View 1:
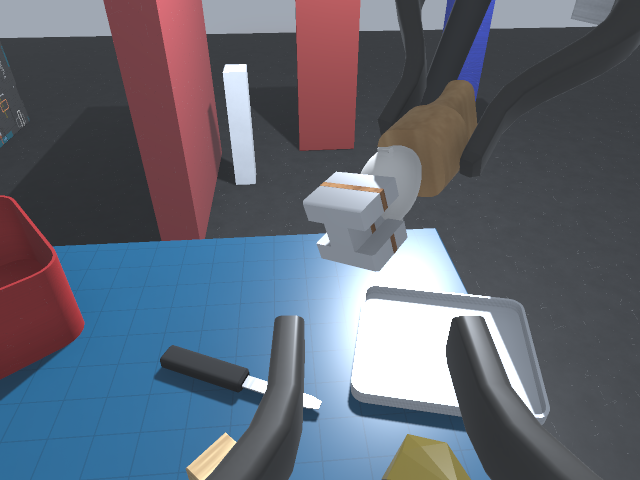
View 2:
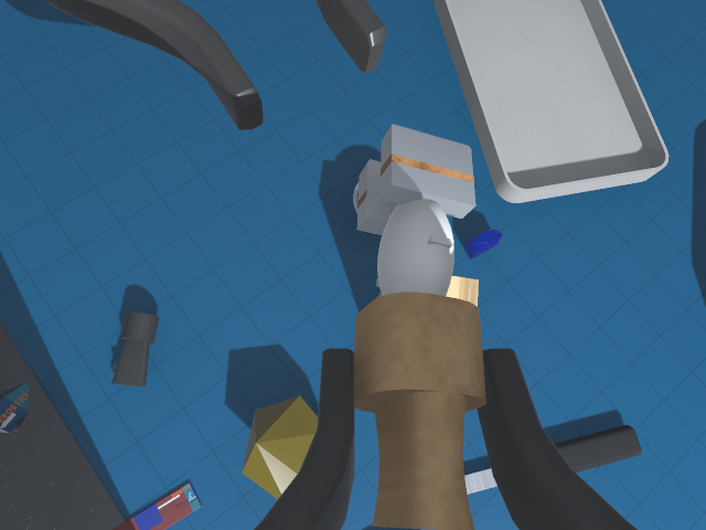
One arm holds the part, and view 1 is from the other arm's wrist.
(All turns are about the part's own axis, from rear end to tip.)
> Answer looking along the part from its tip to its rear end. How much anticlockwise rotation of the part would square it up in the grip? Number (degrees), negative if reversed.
-20
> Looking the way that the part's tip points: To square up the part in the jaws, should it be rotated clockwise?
no
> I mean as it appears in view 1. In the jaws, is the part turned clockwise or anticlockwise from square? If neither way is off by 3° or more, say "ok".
anticlockwise
